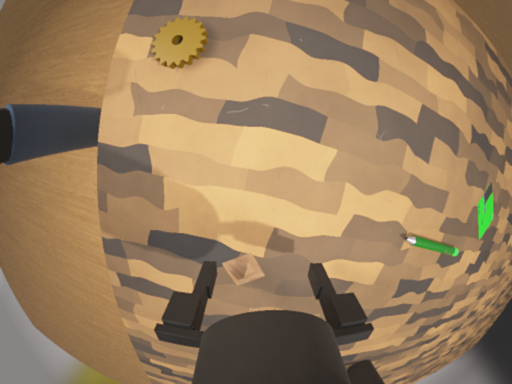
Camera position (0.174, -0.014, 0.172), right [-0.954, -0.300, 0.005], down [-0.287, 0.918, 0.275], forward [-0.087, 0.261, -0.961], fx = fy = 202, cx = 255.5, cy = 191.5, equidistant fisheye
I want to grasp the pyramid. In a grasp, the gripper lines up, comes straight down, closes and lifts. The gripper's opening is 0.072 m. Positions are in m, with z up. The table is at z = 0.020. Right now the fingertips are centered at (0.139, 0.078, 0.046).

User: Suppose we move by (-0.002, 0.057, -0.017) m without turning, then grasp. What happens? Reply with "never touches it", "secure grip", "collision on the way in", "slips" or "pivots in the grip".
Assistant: never touches it

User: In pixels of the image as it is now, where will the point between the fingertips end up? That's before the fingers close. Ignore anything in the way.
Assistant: (246, 301)

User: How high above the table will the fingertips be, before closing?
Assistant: 0.009 m

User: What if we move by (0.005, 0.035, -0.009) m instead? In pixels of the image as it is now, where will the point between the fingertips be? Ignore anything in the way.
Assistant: (245, 290)

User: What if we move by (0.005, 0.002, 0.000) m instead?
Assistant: (257, 270)
